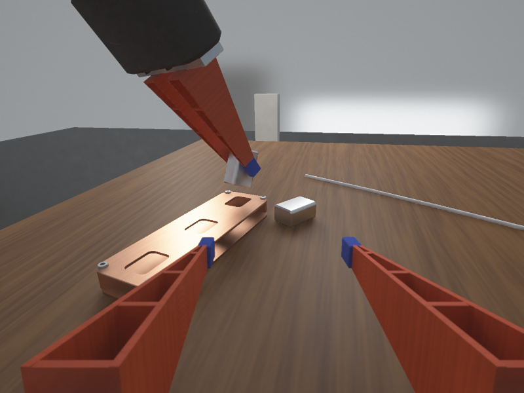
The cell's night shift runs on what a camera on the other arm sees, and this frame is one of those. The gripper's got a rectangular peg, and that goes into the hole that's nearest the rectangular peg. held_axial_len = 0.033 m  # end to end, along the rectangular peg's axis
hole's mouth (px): (238, 201)
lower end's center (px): (237, 185)
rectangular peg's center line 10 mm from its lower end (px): (239, 174)
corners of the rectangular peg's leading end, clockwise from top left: (223, 182), (241, 185), (250, 187), (233, 185)
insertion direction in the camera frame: [0.02, 0.94, 0.35]
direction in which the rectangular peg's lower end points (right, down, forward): [-0.21, 0.97, 0.09]
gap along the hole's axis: 16 mm
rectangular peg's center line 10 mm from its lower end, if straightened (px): (236, 174)

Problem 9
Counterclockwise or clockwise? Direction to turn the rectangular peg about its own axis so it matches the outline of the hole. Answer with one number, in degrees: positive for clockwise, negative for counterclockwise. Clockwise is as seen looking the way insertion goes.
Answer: -22

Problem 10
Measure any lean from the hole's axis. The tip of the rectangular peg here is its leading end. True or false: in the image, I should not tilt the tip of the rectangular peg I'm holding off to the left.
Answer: True

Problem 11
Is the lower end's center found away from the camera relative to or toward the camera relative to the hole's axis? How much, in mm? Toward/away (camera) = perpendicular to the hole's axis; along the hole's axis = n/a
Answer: Can't tell exactly from this view: somewhere between 5 mm toward and 6 mm away. I'd look again from closer, or from another side.

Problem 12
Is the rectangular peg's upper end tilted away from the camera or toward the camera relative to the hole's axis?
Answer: away

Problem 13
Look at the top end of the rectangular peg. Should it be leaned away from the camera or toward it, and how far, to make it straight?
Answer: Toward the camera, 14 degrees
